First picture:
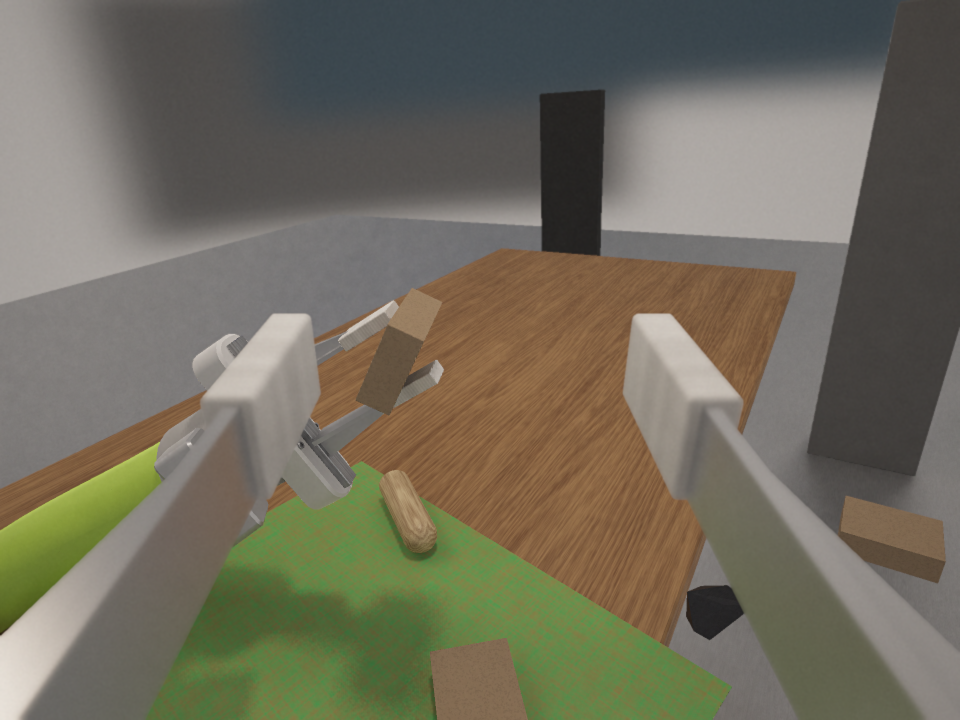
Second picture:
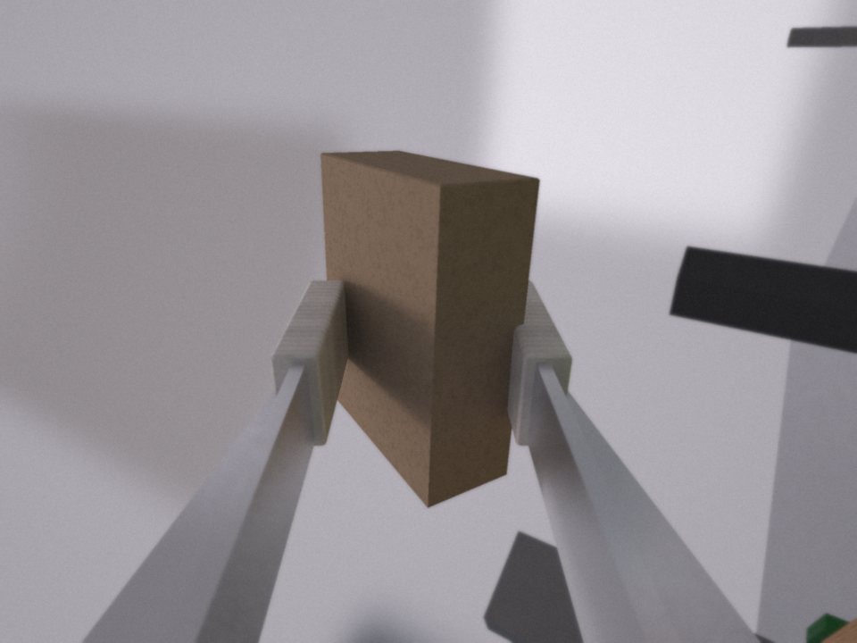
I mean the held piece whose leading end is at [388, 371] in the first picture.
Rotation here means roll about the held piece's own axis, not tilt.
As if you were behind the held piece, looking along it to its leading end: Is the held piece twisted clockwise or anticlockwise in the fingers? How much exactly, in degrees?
Clockwise, 31 deg
